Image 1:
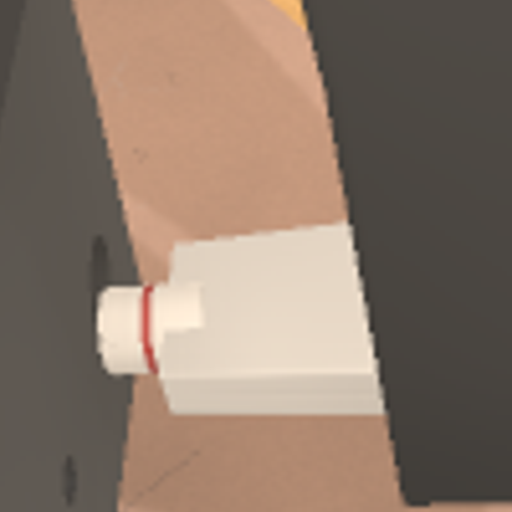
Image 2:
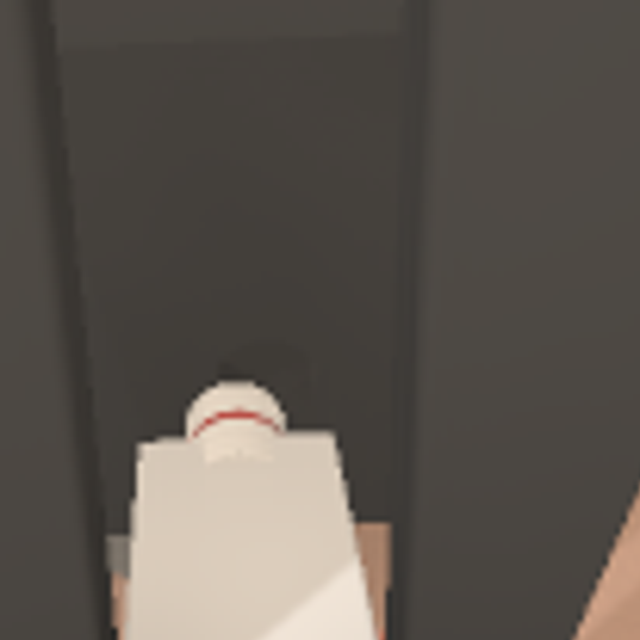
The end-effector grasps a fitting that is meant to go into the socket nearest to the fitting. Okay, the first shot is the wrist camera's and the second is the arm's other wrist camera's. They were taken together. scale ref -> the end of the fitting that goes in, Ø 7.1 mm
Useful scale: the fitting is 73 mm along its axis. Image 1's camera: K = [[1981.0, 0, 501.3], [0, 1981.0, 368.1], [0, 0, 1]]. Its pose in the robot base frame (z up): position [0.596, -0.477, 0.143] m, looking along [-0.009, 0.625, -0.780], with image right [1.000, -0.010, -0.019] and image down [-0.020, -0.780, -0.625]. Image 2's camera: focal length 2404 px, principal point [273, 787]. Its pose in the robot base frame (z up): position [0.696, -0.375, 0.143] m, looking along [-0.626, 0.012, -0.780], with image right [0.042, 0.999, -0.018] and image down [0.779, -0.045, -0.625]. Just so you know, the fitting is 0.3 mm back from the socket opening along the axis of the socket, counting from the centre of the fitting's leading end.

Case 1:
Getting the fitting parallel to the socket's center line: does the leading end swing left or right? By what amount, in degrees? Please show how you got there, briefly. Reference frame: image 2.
Leading end at [234, 418]
20 mm back along its center line: [247, 604]
If it were straight, that would be at [243, 614]
The difference has a component of 3.9 px right
At about 14.56 px/mm, that's 3.9 / 14.56 = 0.3 mm
Its rear end leans asin(0.3 / 20) = 1° that way, so its leading end points left
=> 1° right

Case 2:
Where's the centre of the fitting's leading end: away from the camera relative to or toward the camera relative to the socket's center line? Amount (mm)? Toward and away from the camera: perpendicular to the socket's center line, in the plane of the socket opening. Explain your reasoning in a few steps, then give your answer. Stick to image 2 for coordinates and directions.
Image 2: leading end at [234, 418], socket at [265, 381]
Image 1: leading end at [108, 331], socket at [100, 282]
Let g be the gap along the axis, d the offset away from image 2's camera, and s the offset to the right in image 2
s ≈ -2.4 mm
In image 2 it looks 2.6 mm out along the axis: 0.66 g + 0.75 d + 0.01 s = 2.6
In image 1 it looks 0.5 mm out along the axis: 0.98 g + 0.16 d + 0.13 s = 0.5
Solving: g = 0.3 mm, d = 3.2 mm
=> 3.2 mm away
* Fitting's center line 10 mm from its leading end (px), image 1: [232, 323]
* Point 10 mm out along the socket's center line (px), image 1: [226, 279]
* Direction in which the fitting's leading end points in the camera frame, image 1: [-1.00, 0.06, 0.04]
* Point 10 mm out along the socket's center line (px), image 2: [271, 475]
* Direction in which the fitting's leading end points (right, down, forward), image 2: [-0.05, -0.74, 0.67]
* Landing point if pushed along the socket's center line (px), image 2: [234, 415]
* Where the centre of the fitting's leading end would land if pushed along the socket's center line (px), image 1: [104, 331]

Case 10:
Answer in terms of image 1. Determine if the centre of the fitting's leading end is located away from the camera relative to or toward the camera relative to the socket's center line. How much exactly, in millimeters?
0.9 mm away

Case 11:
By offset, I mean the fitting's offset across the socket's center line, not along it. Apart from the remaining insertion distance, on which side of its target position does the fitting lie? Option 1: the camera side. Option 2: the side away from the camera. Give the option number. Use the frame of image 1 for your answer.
2

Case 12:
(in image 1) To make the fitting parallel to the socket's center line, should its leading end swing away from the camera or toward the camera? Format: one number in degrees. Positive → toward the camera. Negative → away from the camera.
2

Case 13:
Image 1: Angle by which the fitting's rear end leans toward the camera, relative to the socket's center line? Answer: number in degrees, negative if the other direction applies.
2
